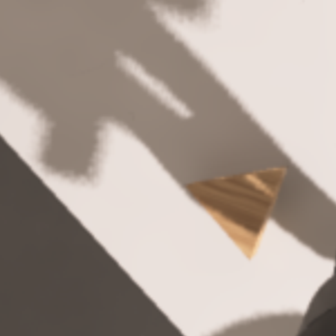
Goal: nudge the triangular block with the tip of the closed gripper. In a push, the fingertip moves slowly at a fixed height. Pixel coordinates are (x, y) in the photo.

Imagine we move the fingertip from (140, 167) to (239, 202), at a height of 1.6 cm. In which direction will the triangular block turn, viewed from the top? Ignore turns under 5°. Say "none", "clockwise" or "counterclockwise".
none
